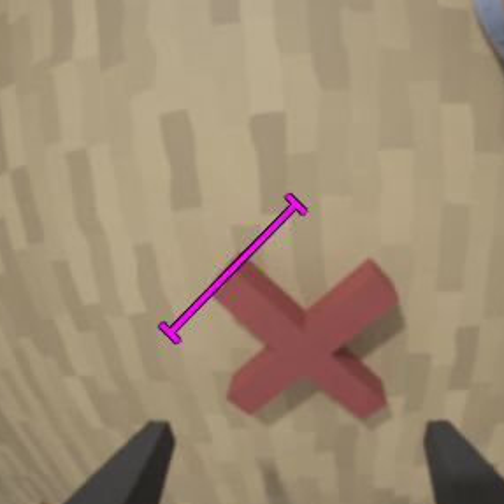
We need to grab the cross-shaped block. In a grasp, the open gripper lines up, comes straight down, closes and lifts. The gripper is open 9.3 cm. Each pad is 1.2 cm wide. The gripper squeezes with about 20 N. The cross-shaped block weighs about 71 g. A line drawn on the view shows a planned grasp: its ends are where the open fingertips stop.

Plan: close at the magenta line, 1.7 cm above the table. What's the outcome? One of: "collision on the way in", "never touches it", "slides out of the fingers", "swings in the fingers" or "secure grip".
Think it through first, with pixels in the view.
Open fingertips: (169, 332) and (296, 204)
Way in: clear.
The fingers overlap it by 0.6 cm from their tips.
Width at the pads: 1.7 cm
Once gripped, the pads press on it head-on.
Weight: about 71 g
Center of mass: (305, 342), 5.3 cm horizontally from the middle of where it's gripped
The pads can hold that.
Answer: secure grip
